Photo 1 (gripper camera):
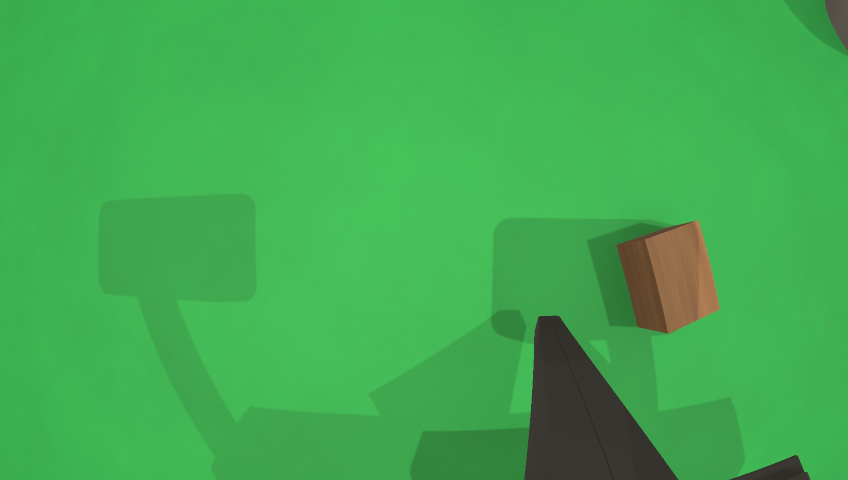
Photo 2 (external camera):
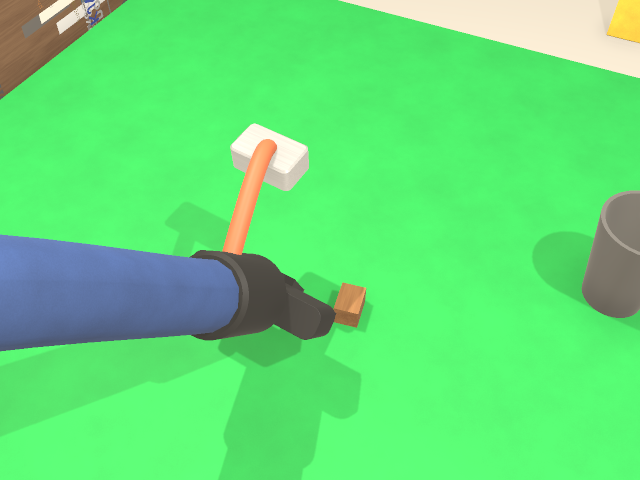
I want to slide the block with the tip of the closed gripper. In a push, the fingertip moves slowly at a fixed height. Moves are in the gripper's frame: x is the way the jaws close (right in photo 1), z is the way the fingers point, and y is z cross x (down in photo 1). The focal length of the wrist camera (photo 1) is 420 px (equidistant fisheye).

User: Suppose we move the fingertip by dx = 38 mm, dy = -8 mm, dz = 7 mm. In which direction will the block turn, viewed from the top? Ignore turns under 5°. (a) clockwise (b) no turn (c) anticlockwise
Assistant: b
